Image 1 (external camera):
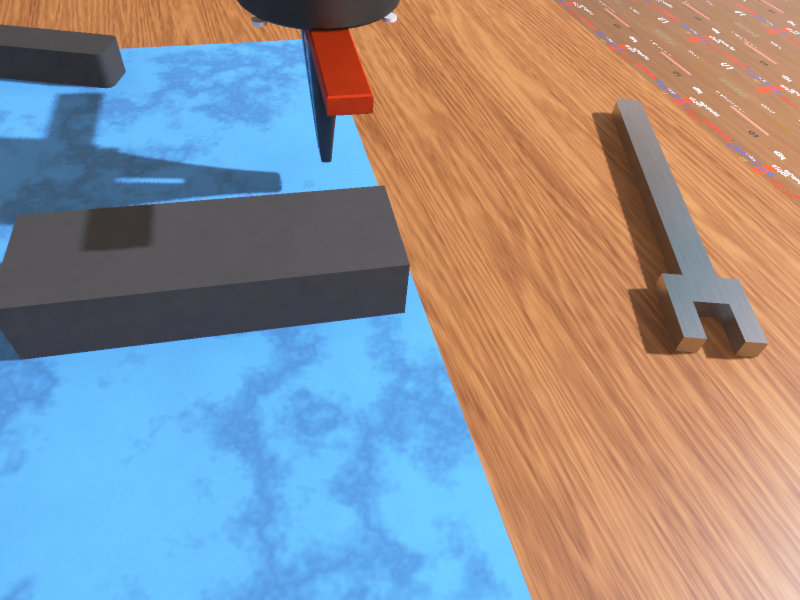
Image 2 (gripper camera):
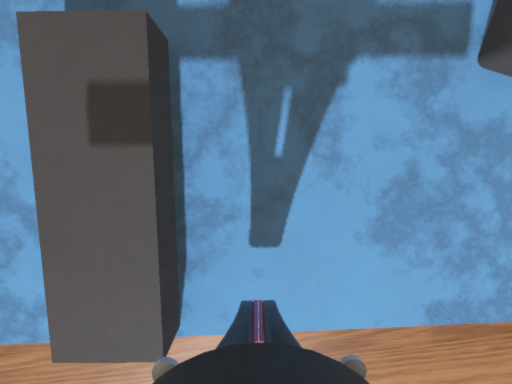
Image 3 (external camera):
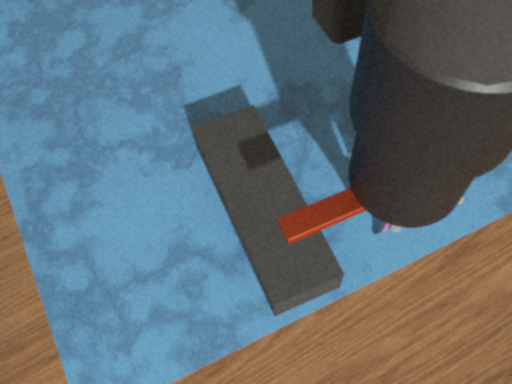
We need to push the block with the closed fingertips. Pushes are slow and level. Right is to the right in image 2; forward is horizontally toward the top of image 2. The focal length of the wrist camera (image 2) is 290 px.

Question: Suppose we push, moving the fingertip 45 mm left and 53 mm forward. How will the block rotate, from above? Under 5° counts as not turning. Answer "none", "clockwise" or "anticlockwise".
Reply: anticlockwise

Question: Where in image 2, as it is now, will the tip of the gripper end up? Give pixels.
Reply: (140, 172)

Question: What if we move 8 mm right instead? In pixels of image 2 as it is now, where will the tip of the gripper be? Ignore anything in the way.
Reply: (279, 304)

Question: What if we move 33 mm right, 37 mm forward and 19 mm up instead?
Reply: (359, 227)

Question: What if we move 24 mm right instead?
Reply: (316, 304)

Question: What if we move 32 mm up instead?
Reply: (258, 358)

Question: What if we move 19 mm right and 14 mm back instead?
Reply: (304, 336)
